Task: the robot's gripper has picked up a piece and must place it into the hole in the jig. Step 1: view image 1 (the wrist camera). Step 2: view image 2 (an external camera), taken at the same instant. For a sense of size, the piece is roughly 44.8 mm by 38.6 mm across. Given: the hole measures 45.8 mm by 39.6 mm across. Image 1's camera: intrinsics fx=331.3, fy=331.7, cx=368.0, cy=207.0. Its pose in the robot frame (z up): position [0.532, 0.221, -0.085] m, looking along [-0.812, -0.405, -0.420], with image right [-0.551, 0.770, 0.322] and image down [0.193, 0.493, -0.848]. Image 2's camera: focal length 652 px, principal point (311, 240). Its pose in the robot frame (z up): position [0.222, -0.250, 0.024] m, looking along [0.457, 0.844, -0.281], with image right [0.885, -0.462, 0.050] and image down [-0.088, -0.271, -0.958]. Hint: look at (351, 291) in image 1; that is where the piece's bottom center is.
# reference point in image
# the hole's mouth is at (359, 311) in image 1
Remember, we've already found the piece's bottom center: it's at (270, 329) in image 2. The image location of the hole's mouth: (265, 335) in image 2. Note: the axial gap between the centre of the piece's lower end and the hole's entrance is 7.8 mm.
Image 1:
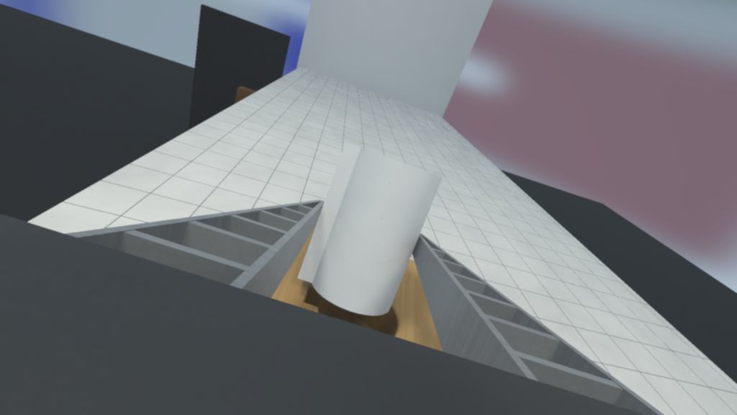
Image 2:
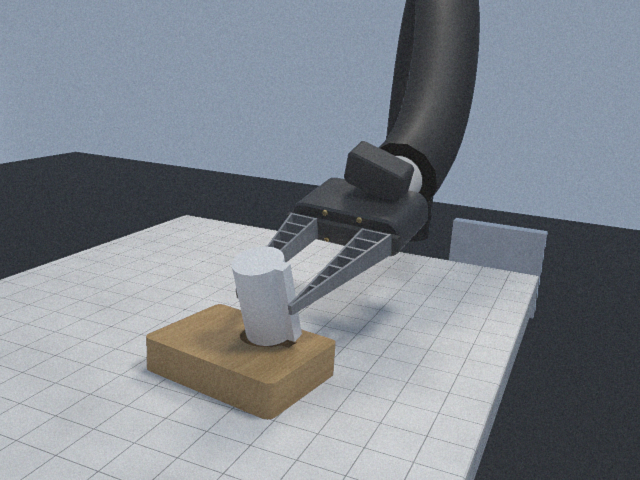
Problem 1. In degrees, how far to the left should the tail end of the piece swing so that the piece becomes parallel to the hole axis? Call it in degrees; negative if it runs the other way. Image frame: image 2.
-10

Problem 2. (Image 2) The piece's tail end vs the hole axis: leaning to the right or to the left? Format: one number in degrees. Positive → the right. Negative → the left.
-10

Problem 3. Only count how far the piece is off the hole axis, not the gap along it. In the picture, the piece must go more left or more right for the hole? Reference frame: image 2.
More left

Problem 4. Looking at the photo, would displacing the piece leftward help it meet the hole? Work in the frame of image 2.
Yes

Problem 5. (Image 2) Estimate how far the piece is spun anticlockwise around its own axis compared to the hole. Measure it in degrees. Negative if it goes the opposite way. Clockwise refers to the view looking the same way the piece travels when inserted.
1

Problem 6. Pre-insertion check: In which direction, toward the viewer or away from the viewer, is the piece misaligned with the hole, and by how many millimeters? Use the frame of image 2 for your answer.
Toward the viewer, 5 mm

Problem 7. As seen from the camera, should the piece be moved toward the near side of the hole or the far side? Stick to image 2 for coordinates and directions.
far

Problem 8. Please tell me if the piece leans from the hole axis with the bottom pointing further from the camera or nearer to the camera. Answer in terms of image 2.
further

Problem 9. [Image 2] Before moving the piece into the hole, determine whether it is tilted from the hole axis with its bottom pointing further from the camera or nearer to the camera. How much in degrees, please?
further, 14 degrees
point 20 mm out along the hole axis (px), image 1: (373, 279)
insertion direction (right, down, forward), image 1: [-0.32, 0.85, 0.42]
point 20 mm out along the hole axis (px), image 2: (265, 312)
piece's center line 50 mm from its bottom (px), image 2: (260, 276)
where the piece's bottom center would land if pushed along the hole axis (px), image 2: (270, 338)
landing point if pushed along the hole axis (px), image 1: (346, 304)
